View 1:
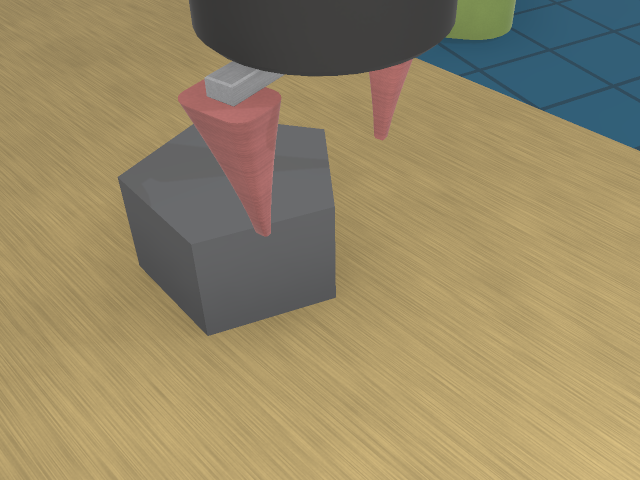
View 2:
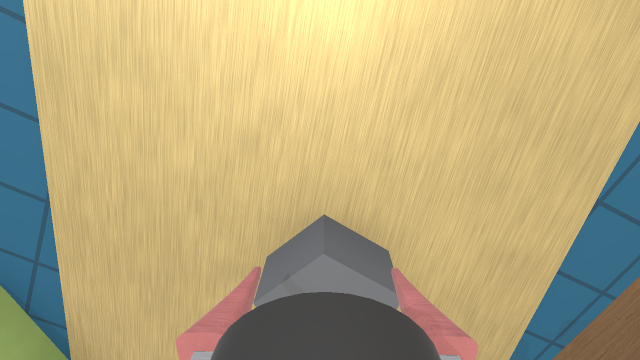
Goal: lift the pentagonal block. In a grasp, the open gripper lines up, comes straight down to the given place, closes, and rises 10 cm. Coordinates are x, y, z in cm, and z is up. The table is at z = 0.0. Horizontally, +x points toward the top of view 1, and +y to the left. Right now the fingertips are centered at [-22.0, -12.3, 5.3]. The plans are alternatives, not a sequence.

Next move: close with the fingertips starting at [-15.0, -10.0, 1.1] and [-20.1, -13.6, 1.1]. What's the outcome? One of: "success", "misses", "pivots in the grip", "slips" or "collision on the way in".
slips

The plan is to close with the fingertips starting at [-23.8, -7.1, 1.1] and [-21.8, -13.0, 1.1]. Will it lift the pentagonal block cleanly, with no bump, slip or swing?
Yes

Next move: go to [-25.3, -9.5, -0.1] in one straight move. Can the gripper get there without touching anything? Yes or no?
No

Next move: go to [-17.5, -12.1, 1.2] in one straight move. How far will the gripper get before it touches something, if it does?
About 2.1 cm
